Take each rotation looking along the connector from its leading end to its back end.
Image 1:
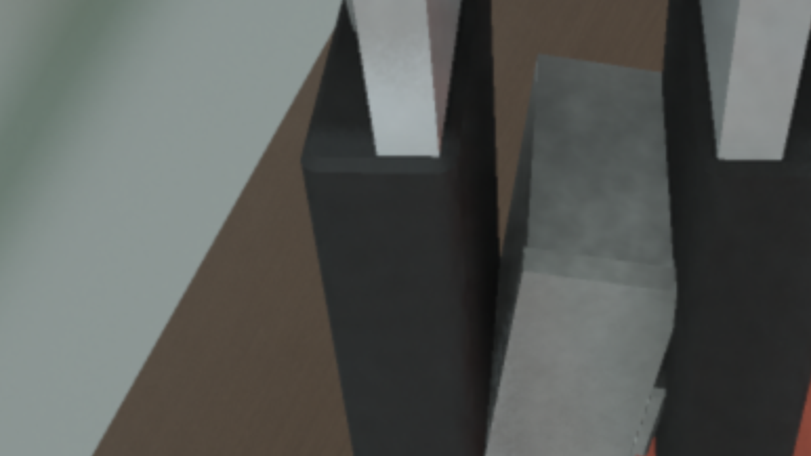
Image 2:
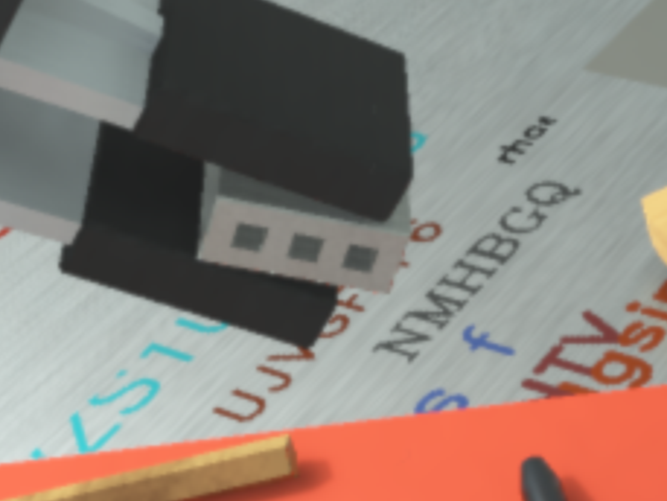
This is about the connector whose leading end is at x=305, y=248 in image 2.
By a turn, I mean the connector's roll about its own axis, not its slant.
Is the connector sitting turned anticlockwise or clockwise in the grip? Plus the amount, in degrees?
anticlockwise, 9°
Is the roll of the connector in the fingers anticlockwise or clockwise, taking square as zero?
anticlockwise
